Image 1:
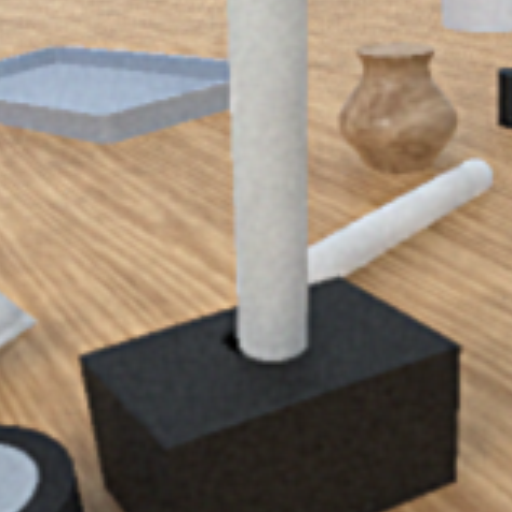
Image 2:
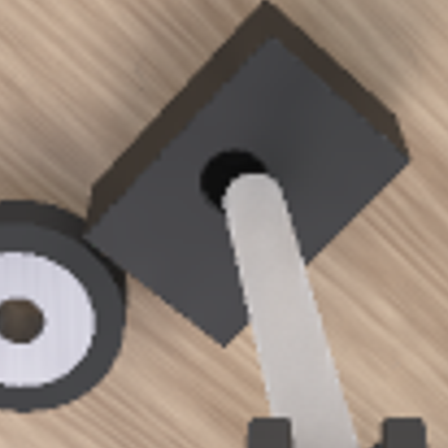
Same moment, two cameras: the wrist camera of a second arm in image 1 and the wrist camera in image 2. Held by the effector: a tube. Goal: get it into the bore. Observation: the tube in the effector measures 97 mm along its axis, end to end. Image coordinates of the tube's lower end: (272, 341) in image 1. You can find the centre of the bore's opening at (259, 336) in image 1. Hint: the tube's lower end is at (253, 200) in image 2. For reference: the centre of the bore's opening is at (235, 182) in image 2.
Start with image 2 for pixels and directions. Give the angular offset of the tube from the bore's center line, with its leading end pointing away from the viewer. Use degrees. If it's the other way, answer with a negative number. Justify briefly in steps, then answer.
If it were straight, the tube would be seen about 21° from end-on
It's seen about 27° from end-on
Its back end leans 27 - 21 = 6° away from the viewer, so its leading end points toward the viewer
Answer: -6

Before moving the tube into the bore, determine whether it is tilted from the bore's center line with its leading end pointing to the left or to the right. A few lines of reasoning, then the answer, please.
Leading end at (253, 200)
50 mm back along its center line: (292, 346)
If it were straight, that would be at (261, 323)
The difference has a component of 29.5 px to the right
At about 6.71 px/mm, that's 29.5 / 6.71 = 4.4 mm
Its back end leans asin(4.4 / 50) = 5° that way, so its leading end points to the left
Answer: left

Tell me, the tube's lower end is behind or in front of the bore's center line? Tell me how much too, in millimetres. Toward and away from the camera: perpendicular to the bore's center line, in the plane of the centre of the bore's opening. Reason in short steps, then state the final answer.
Image 2: leading end at (253, 200), bore at (235, 182)
Image 1: leading end at (272, 341), bore at (259, 336)
Let g be the gap along the axis, d the offset away from image 2's camera, and s the offset to the right in image 2
s ≈ 3.1 mm
In image 2 it looks 3.2 mm out along the axis: 0.35 g + 0.94 d - 0.02 s = 3.2
In image 1 it looks -1.0 mm out along the axis: 0.9 g - 0.42 d - 0.14 s = -1.0
Solving: g = 0.8 mm, d = 3.2 mm
Answer: 3.2 mm behind
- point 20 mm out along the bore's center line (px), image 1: (249, 219)
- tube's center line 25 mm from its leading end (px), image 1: (270, 196)
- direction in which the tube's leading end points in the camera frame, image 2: [-0.16, -0.51, 0.84]
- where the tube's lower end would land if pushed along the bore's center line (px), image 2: (253, 198)
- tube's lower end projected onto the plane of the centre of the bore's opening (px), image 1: (273, 346)

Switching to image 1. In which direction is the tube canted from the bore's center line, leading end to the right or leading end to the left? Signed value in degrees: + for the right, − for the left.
-3

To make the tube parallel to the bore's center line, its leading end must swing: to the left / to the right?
right

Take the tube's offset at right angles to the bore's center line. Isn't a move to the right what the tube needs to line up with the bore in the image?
No

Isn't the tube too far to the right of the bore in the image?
Yes
